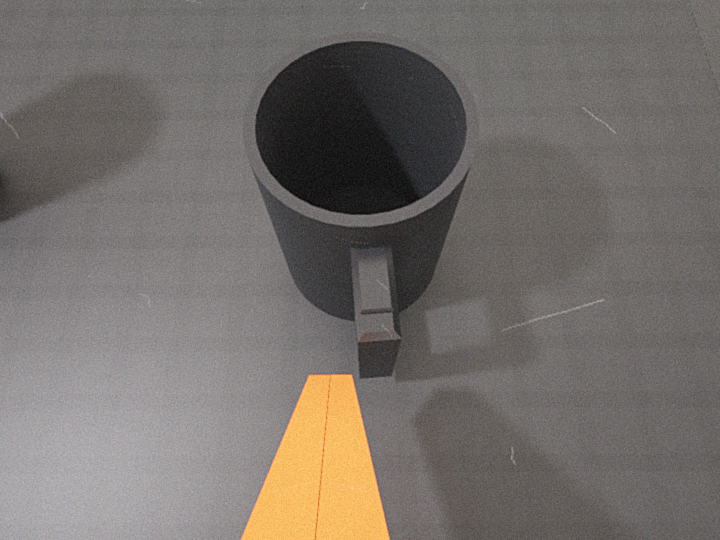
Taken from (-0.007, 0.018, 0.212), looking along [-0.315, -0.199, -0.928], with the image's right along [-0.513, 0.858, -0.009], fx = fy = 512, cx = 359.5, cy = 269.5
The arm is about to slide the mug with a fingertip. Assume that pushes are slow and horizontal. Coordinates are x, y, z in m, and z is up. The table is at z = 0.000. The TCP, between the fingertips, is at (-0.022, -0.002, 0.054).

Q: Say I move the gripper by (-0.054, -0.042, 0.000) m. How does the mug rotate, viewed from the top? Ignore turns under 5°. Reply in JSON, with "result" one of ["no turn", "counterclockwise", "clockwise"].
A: {"result": "clockwise"}

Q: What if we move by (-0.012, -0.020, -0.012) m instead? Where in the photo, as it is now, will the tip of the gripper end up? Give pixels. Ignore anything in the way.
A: (304, 337)

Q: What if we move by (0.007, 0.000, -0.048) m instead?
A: (329, 428)

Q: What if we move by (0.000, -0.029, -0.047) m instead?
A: (277, 373)

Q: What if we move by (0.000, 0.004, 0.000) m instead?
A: (342, 399)
